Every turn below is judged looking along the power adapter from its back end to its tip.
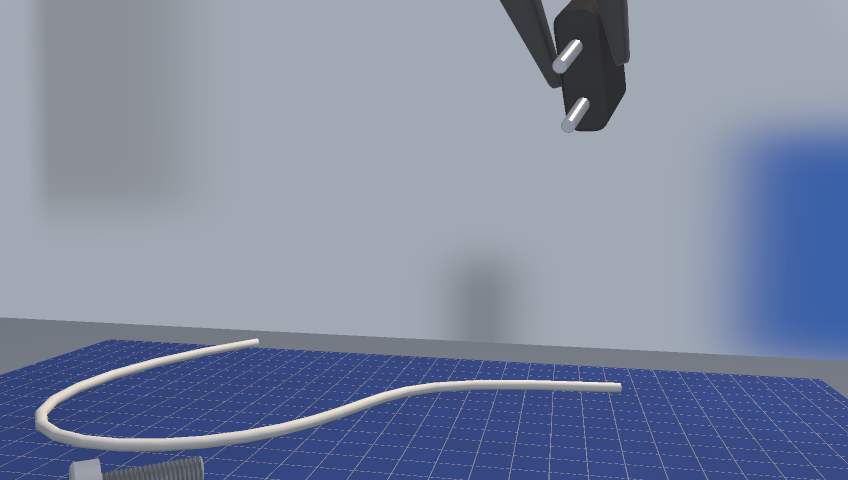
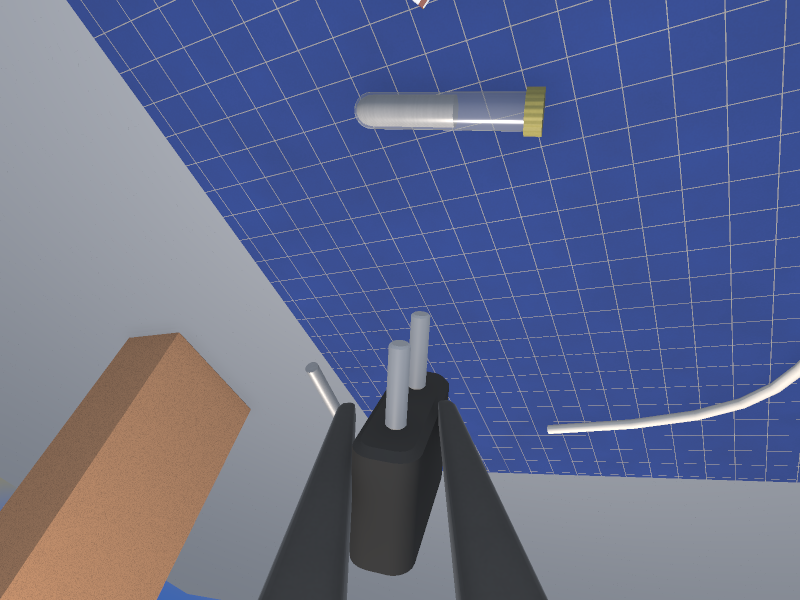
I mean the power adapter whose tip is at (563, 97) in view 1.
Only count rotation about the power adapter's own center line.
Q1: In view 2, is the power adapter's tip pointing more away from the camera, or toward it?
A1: toward

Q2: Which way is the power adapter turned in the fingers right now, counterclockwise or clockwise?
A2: counterclockwise

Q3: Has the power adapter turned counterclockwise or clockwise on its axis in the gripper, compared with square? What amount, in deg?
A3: counterclockwise, 15 deg
